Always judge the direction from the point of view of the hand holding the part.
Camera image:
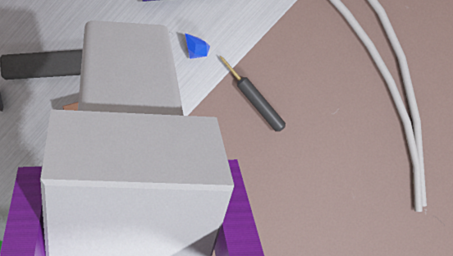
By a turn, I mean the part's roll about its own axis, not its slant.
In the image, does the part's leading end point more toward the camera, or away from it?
Away
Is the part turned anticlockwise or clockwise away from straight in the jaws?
Clockwise
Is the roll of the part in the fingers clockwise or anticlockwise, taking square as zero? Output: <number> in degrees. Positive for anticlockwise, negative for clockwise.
-6
